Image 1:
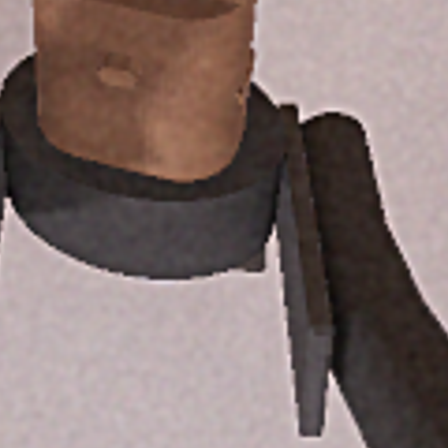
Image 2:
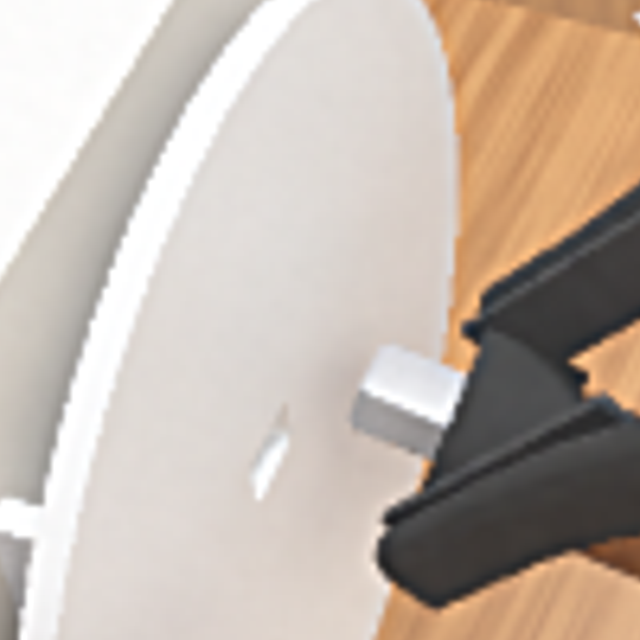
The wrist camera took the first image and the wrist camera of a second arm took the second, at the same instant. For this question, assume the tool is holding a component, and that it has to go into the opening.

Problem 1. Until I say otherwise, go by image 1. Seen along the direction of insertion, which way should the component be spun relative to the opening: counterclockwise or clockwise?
It should be spun counterclockwise.
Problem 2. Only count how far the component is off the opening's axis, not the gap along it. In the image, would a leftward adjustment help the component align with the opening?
No
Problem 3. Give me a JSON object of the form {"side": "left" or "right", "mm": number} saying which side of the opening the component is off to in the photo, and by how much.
{"side": "left", "mm": 7.5}
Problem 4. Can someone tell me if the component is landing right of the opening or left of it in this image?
It's landing left of it.
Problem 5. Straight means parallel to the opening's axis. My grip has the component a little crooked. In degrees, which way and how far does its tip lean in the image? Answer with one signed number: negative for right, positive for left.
-2.9°
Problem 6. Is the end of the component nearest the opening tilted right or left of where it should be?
right
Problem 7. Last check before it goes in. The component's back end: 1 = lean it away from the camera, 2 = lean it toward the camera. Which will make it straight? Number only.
2
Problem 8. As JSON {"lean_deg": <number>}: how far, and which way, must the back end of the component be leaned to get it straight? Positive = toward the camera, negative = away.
{"lean_deg": 15.8}
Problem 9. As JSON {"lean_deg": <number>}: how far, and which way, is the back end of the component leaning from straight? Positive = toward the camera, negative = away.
{"lean_deg": -15.8}
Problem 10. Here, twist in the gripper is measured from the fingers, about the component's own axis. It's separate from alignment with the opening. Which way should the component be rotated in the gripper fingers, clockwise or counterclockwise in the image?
Counterclockwise
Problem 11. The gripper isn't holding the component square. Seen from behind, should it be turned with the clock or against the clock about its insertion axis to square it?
It should be turned against the clock.
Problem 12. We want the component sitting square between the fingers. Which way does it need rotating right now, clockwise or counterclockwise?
It needs rotating counterclockwise, by 15.6°.
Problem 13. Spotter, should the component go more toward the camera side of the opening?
No
